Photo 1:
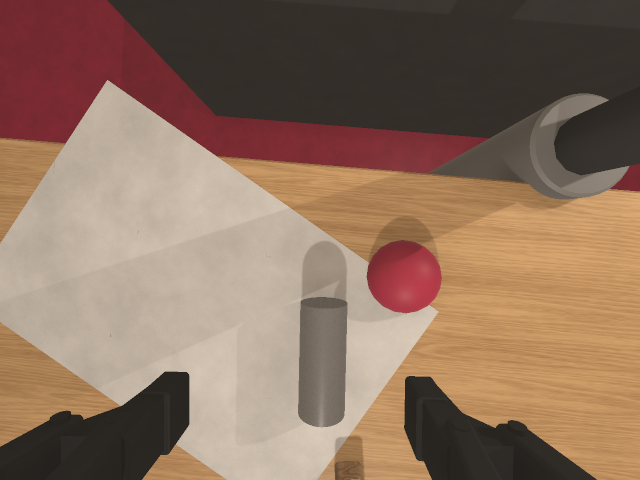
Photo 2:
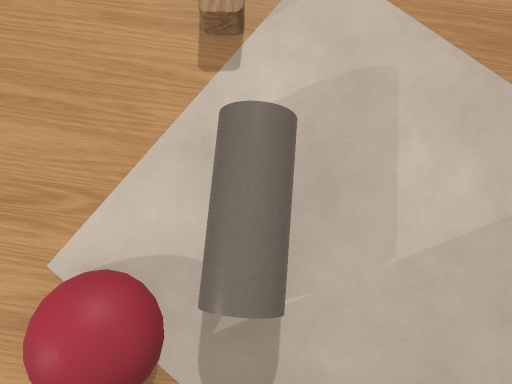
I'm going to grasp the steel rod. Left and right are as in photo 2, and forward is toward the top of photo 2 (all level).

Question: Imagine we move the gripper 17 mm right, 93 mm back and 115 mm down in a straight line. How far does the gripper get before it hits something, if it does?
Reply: All the way
